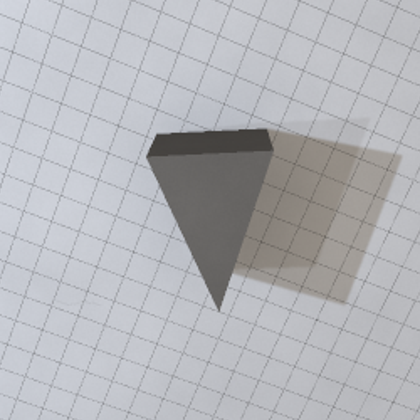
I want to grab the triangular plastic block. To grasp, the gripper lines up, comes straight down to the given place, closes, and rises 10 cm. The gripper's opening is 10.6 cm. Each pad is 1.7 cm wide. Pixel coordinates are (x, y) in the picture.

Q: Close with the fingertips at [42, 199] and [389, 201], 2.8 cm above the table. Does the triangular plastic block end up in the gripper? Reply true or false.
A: true
